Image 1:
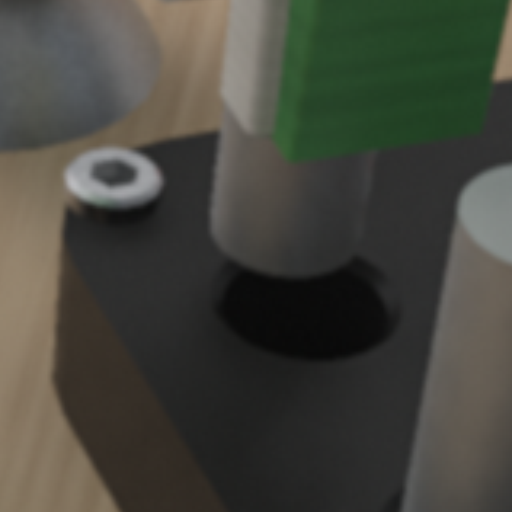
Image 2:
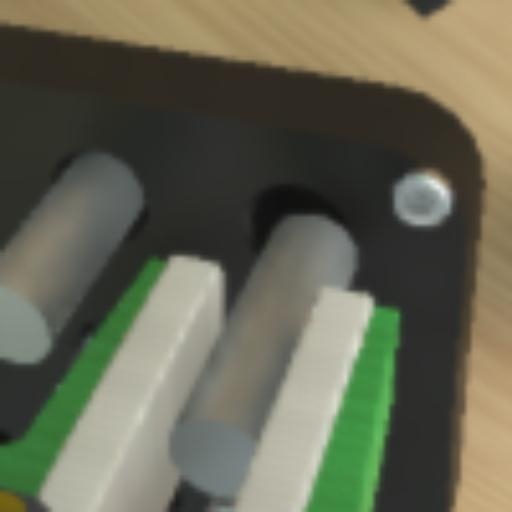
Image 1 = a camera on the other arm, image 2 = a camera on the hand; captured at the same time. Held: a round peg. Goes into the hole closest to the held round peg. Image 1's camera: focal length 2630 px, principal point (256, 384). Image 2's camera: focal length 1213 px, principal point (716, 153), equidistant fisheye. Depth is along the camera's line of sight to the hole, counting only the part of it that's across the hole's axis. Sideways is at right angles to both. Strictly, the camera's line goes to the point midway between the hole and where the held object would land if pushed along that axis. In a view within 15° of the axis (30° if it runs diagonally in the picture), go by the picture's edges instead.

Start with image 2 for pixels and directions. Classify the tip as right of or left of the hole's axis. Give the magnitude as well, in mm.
Right, 2.8 mm
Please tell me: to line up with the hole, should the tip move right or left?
Left
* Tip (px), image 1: (285, 229)
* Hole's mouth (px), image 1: (306, 299)
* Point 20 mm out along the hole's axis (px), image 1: (341, 52)
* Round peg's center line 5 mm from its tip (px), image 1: (294, 170)
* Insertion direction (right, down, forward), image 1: [-0.10, 0.76, 0.64]
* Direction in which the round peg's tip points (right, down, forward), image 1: [-0.11, 0.76, 0.65]
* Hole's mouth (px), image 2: (296, 232)
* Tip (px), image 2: (313, 252)
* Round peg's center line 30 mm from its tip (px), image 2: (230, 433)
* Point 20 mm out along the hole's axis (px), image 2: (243, 340)
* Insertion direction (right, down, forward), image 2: [-0.01, -0.50, 0.87]
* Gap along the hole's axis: 3.8 mm
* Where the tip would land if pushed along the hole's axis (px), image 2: (322, 233)
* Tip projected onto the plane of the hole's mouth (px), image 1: (279, 273)
